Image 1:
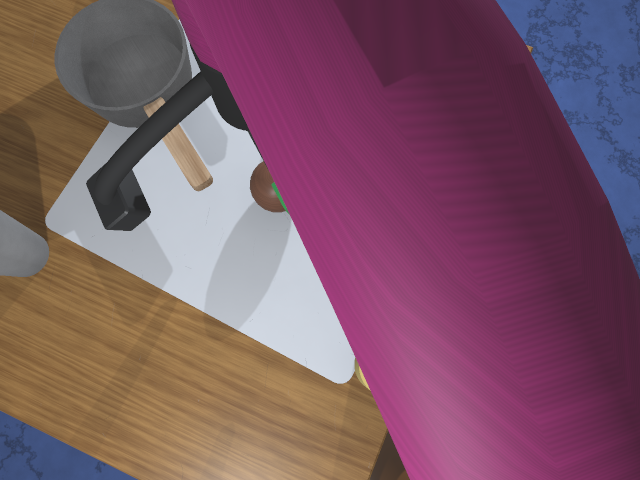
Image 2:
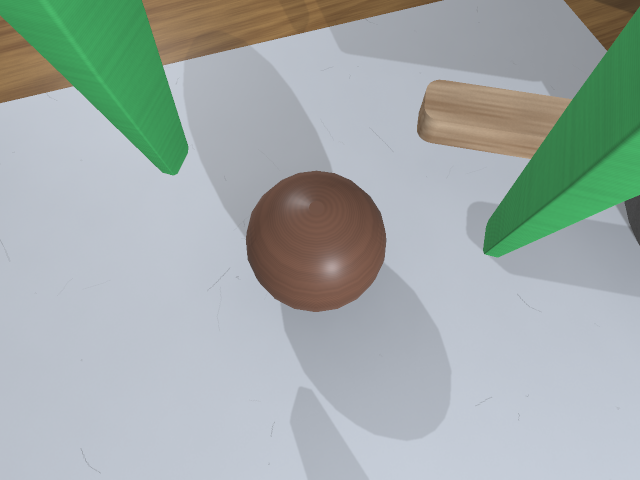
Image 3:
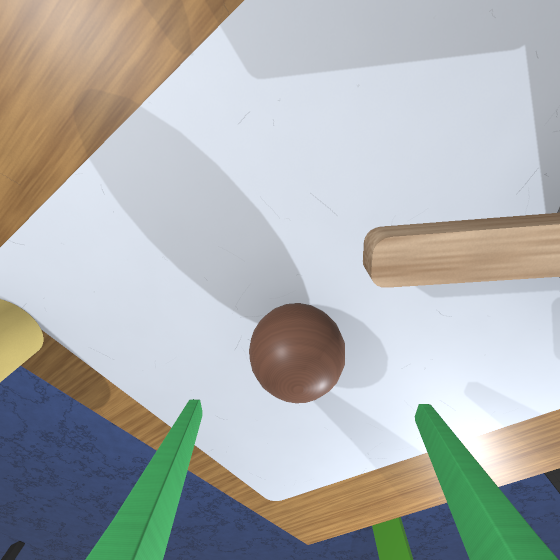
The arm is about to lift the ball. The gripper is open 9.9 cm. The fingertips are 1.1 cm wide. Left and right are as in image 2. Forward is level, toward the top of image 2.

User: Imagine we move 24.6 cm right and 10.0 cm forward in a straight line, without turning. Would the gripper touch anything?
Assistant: No.
